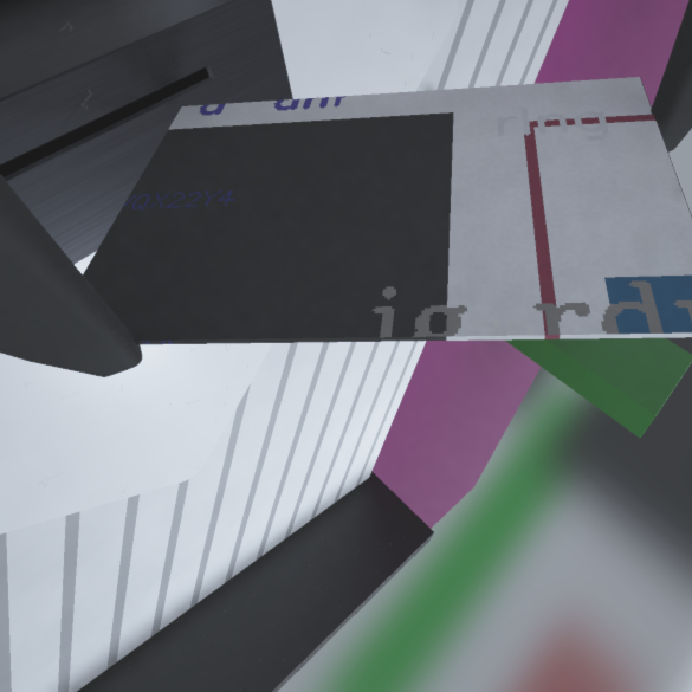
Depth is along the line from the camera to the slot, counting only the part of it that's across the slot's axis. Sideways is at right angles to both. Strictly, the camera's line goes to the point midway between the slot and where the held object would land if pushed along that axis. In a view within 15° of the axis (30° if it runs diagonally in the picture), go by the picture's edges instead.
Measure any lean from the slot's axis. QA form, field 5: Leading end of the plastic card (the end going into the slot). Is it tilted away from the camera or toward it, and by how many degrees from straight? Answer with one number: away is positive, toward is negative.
-4.3°

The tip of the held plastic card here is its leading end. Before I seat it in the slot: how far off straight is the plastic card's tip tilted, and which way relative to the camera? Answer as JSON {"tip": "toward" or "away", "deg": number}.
{"tip": "toward", "deg": 4.3}

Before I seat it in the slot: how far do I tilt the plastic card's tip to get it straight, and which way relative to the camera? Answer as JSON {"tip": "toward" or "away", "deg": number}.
{"tip": "away", "deg": 4.3}

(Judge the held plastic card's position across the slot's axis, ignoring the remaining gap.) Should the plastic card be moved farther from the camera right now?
No

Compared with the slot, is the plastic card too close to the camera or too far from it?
Too far

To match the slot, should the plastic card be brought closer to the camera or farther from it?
Closer

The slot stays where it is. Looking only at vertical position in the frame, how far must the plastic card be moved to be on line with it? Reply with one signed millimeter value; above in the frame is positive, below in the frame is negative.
+2.2 mm

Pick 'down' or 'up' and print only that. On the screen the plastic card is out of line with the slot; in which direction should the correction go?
up

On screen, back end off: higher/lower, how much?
Higher, 39.8°

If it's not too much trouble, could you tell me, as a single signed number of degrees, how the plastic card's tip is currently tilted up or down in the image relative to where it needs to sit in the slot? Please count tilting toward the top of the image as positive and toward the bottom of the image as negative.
-39.8°

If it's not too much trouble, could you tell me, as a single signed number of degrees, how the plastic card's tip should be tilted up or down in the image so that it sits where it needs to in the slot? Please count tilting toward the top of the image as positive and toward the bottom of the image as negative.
+39.8°
